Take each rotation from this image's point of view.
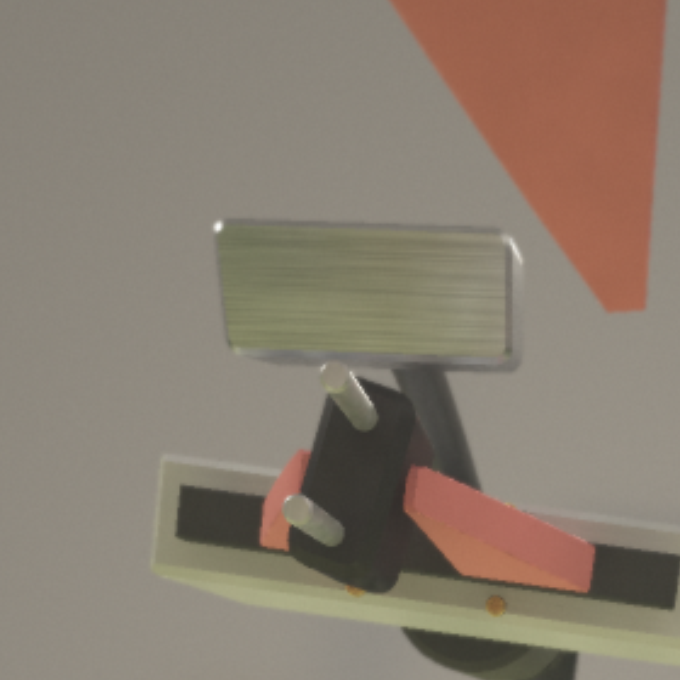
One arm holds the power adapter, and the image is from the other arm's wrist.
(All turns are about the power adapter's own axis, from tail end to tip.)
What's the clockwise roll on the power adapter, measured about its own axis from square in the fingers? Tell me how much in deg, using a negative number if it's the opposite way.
10
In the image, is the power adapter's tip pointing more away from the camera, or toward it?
toward
